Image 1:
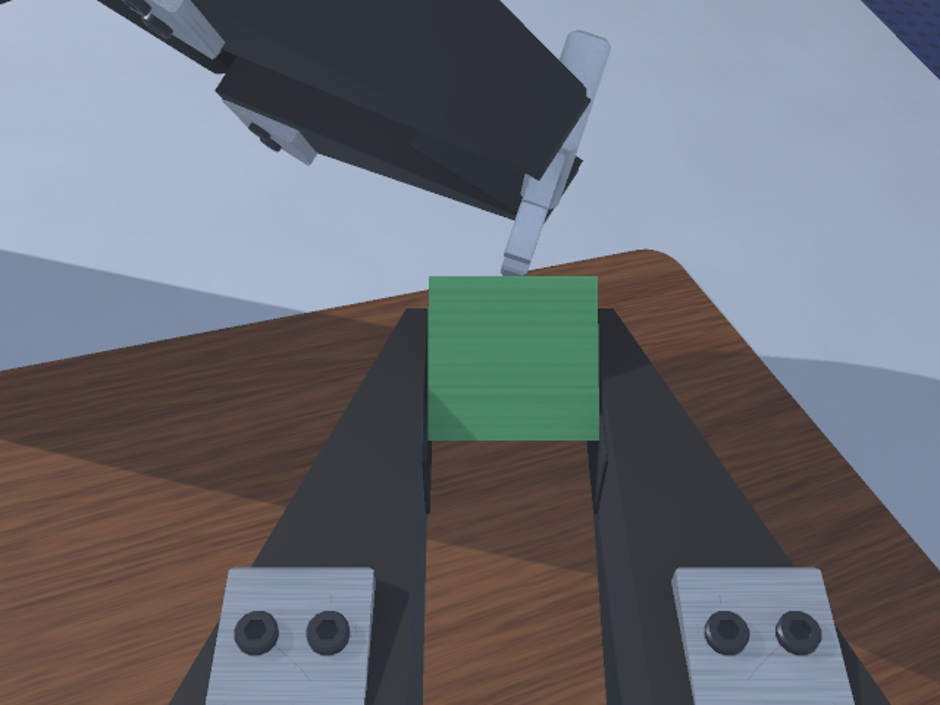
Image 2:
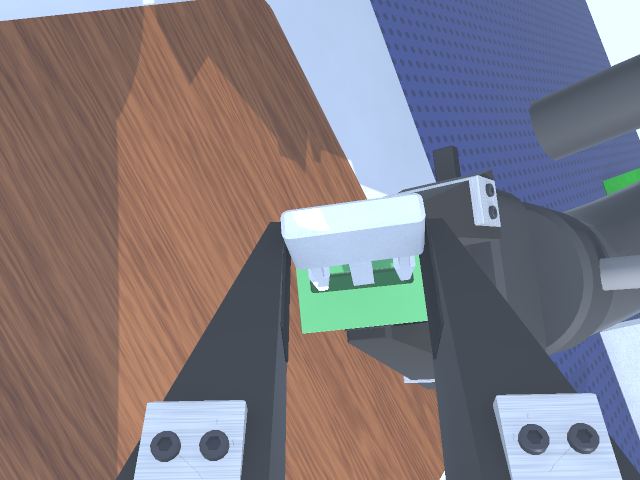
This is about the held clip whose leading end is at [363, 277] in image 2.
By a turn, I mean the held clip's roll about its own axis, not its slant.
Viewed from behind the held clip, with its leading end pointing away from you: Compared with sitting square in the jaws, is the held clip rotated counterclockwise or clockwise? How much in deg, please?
4° counterclockwise
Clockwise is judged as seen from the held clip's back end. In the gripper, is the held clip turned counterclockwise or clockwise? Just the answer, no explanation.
Counterclockwise
